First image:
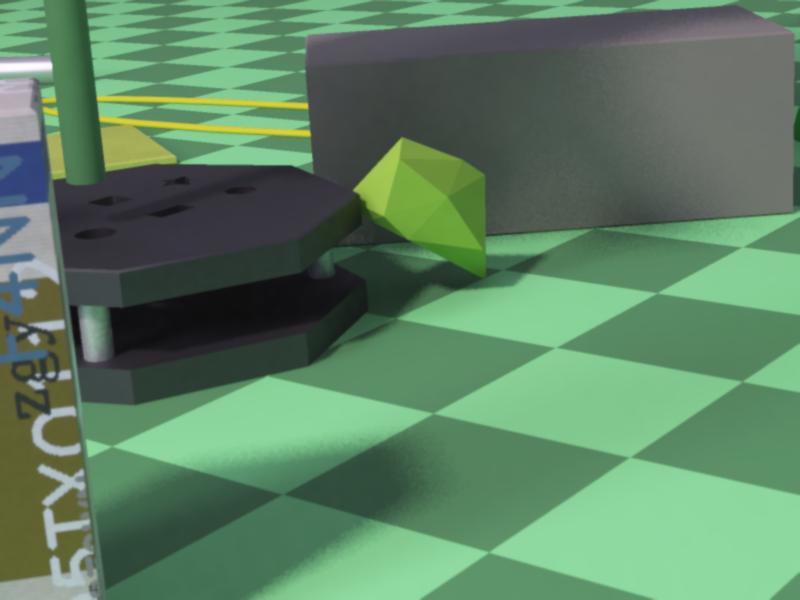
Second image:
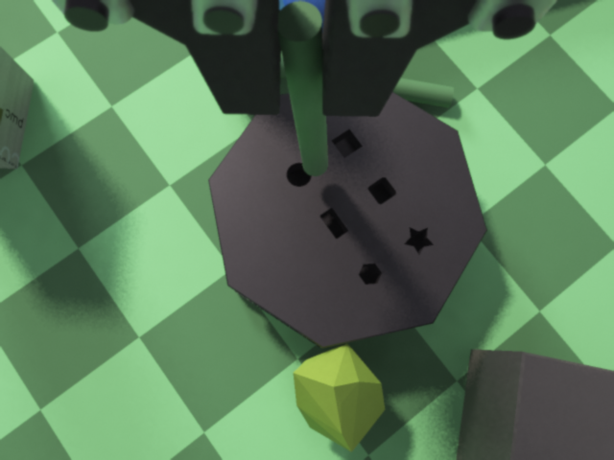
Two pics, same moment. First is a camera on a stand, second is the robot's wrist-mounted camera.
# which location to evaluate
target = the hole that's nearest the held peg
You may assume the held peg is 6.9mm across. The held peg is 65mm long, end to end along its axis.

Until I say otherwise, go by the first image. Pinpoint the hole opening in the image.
x=95, y=233

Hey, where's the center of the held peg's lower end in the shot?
x=86, y=179

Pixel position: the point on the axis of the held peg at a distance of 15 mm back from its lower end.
x=76, y=94

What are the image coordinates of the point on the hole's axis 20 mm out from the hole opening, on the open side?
x=81, y=119

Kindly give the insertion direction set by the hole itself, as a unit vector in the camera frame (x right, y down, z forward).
[0.06, 0.95, 0.30]

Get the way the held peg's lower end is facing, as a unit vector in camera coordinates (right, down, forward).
[0.05, 0.93, 0.36]

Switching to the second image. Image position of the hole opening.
x=299, y=174

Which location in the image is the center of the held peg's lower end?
x=315, y=164

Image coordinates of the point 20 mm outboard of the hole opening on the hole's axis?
x=299, y=150

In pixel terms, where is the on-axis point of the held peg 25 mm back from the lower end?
x=311, y=127

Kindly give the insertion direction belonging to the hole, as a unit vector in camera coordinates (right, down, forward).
[-0.02, 0.22, 0.98]

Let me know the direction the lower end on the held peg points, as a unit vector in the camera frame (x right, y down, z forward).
[0.05, 0.22, 0.97]

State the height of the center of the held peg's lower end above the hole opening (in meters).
0.0088

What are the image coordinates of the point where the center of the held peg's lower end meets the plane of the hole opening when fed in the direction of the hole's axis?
x=314, y=174

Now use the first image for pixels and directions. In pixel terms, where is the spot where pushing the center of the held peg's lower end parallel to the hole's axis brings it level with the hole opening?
x=92, y=227

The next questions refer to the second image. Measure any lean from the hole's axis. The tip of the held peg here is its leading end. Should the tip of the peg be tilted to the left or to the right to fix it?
The tip should be tilted to the left.

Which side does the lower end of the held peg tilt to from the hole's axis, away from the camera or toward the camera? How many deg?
0°
